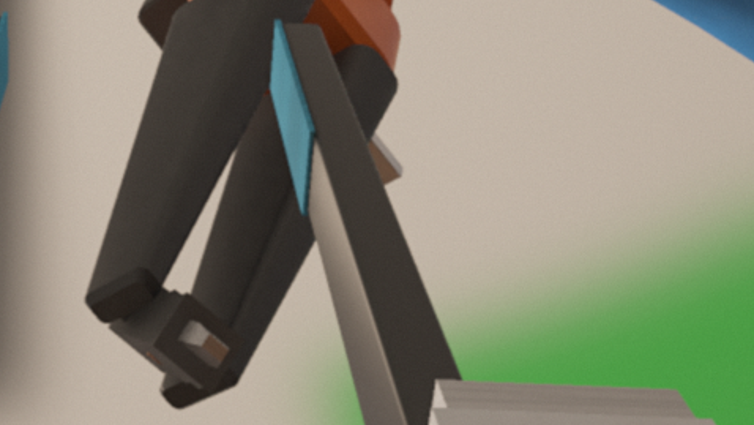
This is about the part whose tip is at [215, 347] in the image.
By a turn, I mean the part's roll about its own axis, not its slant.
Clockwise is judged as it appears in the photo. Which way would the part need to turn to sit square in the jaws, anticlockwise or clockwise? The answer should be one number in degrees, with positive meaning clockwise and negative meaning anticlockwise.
+10
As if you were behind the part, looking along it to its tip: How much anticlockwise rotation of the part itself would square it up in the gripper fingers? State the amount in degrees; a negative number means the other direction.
+10
